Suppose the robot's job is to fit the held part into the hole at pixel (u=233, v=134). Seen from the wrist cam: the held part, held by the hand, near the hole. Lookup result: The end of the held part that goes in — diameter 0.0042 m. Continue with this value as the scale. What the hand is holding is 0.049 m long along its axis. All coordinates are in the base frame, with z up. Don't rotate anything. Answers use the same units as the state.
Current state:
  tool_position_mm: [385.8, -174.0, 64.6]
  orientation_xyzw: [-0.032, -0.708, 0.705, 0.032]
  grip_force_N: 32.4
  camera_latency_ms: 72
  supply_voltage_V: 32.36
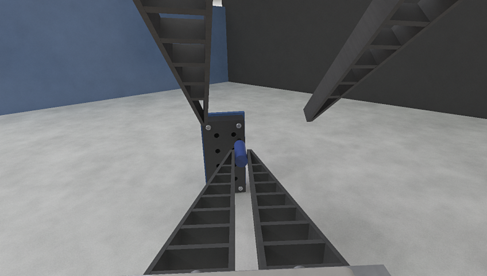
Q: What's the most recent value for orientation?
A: [-0.032, -0.708, 0.705, 0.032]
